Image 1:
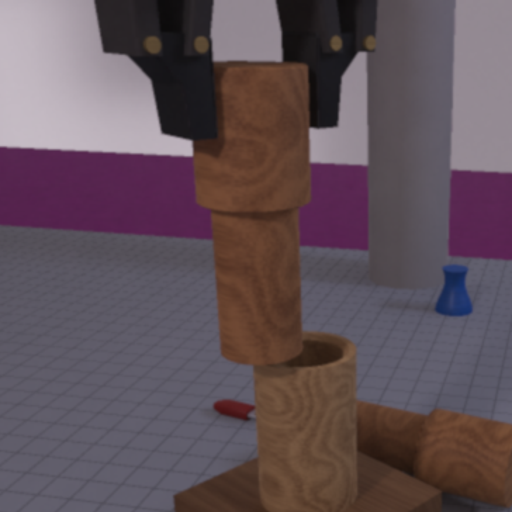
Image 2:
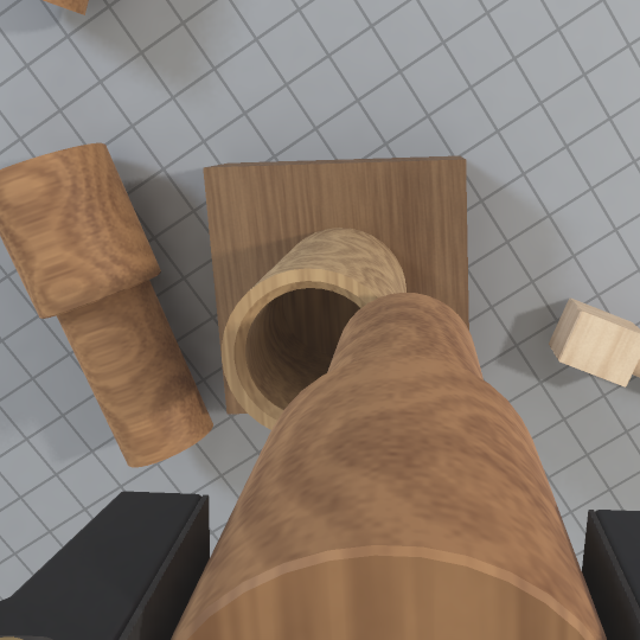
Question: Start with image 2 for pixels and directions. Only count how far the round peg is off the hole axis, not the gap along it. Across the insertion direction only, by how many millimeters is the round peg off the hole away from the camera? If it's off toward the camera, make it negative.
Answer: -7 mm
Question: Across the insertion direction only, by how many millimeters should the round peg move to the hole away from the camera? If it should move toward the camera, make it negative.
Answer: +7 mm
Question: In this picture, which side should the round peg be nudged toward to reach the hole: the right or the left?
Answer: It should be nudged toward the left.
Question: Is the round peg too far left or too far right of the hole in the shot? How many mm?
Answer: Right, 20 mm
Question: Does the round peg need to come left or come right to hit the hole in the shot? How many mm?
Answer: Left, 20 mm
